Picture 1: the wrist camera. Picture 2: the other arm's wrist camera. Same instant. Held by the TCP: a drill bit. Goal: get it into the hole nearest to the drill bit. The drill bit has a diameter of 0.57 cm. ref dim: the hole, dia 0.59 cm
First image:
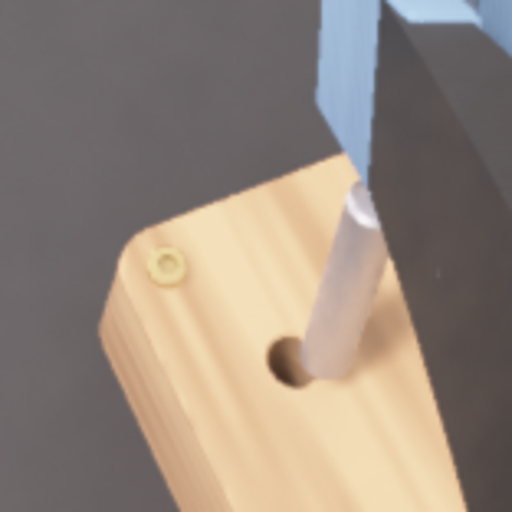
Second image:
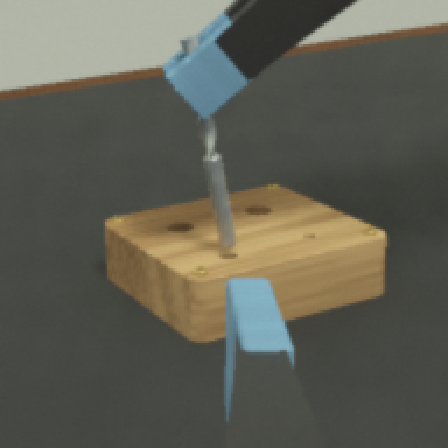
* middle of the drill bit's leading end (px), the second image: (228, 244)
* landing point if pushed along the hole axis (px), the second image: (228, 252)
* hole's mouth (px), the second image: (227, 255)
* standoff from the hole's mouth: 2.7 mm
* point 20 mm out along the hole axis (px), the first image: (335, 296)
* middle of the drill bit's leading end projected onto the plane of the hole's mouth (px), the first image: (318, 367)
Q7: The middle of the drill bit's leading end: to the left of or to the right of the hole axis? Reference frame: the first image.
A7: right
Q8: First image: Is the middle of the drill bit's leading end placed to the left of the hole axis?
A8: no
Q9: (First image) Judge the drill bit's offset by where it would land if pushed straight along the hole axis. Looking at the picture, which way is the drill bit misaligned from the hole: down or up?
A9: Down
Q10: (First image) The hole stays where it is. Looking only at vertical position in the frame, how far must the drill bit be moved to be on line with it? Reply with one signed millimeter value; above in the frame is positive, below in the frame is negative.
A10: +0.7 mm
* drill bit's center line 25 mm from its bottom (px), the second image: (215, 174)
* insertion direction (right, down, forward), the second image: [0.04, 0.93, 0.37]
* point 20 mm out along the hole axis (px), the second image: (226, 197)
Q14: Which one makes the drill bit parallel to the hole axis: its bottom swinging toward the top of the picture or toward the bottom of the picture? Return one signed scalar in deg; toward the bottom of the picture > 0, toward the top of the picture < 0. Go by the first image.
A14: -10
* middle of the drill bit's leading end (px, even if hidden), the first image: (324, 359)
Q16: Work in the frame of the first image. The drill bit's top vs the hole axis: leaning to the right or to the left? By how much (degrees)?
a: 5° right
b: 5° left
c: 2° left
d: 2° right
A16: c
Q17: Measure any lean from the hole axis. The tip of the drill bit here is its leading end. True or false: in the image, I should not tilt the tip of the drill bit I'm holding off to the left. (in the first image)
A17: False
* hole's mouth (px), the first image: (294, 360)
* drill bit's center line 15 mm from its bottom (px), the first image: (347, 289)
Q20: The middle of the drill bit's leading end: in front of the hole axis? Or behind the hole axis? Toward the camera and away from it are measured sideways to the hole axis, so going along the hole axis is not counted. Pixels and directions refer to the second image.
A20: behind
